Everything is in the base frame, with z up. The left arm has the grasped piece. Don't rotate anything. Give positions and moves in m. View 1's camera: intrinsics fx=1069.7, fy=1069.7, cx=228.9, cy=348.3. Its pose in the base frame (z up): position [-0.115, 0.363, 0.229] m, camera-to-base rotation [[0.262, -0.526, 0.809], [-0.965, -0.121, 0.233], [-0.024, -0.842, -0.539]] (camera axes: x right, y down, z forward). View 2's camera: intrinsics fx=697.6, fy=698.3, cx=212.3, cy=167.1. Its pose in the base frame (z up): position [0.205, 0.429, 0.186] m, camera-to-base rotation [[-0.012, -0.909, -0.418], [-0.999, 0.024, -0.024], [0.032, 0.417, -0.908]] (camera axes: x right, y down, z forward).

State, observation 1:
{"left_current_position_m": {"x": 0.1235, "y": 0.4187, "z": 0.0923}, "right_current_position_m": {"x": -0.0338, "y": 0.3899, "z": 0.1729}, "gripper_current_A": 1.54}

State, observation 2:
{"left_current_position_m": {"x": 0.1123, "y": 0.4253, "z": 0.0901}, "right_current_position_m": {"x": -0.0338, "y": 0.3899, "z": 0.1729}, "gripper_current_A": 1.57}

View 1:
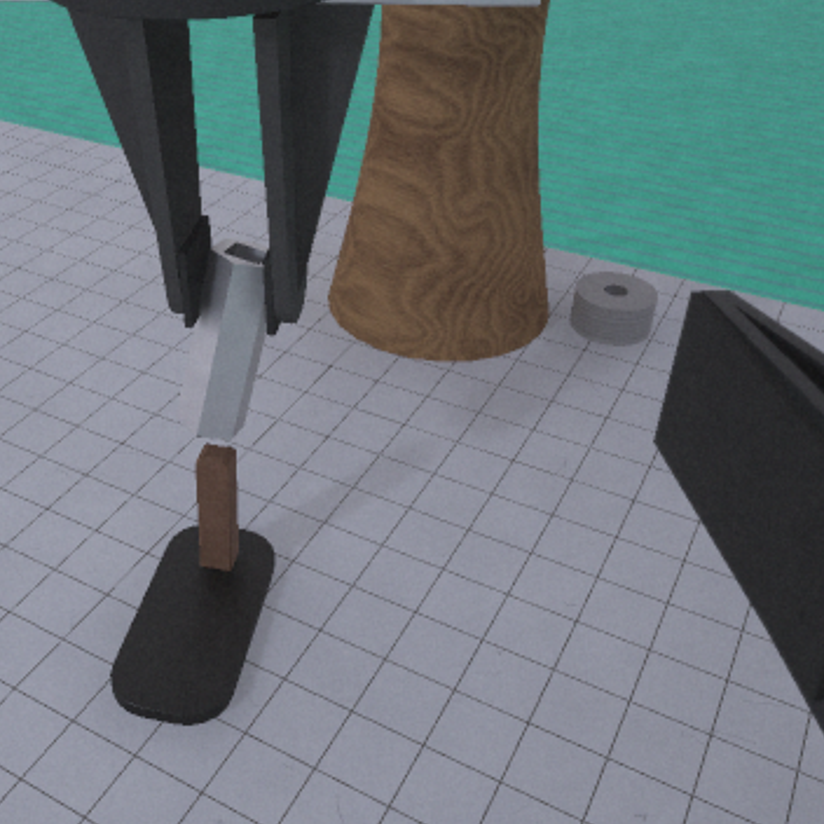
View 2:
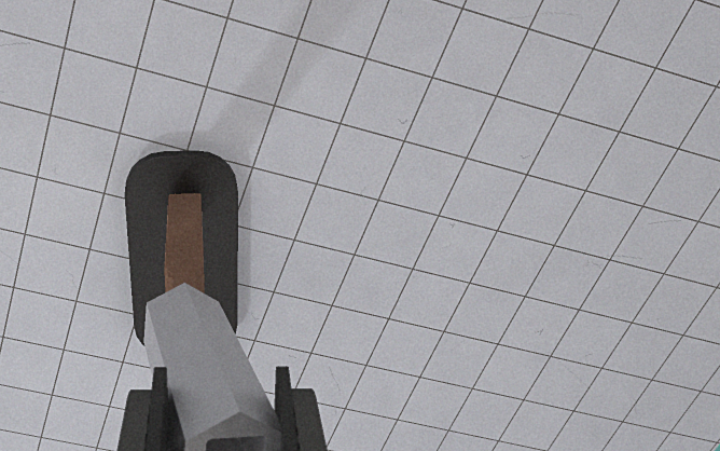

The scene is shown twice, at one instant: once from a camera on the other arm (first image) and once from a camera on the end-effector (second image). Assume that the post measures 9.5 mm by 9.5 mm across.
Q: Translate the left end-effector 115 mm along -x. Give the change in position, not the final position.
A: {"x": -0.1150, "y": 0.0000, "z": 0.0000}
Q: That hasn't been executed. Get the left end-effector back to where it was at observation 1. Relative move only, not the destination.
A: {"x": 0.0112, "y": -0.0066, "z": 0.0022}
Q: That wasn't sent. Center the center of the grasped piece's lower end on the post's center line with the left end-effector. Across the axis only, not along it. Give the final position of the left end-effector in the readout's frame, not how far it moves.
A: {"x": 0.1142, "y": 0.4246, "z": 0.0901}
